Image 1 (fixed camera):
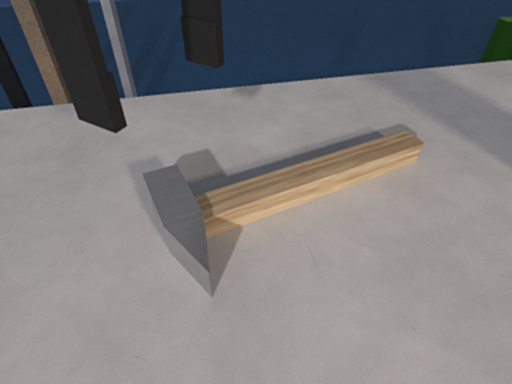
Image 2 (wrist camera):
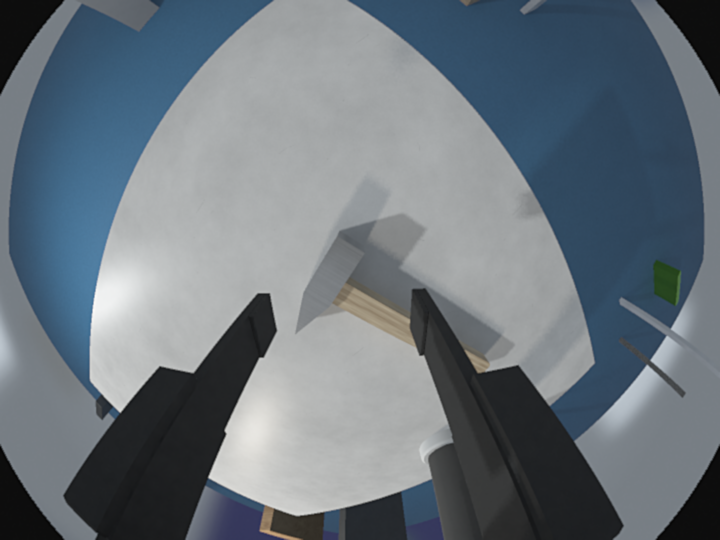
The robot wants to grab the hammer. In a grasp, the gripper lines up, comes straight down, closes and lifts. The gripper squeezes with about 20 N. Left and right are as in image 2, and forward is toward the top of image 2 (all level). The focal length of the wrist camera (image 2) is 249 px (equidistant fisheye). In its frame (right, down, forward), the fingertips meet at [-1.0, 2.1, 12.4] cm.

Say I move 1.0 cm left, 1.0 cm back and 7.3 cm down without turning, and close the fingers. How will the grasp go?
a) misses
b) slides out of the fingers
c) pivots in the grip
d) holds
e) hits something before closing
d
